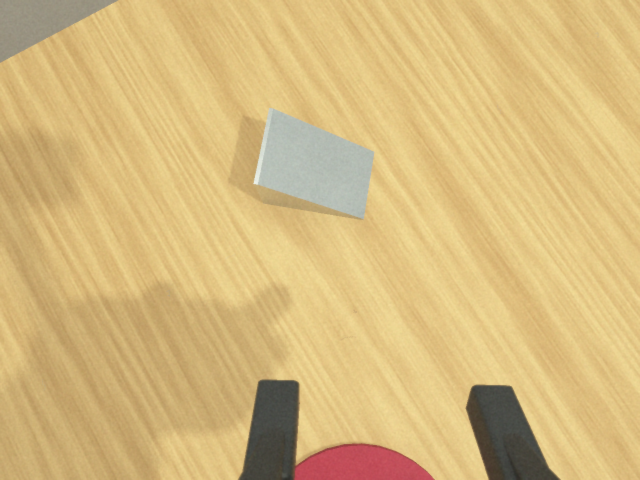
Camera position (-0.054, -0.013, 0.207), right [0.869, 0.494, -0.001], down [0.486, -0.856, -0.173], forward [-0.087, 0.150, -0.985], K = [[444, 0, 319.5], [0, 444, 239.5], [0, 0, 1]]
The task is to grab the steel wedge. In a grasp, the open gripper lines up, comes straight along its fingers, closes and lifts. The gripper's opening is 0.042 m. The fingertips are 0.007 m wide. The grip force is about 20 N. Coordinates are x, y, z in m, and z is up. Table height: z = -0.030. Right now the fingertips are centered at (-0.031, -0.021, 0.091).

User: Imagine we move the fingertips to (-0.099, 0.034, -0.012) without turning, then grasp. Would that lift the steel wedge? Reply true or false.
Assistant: false
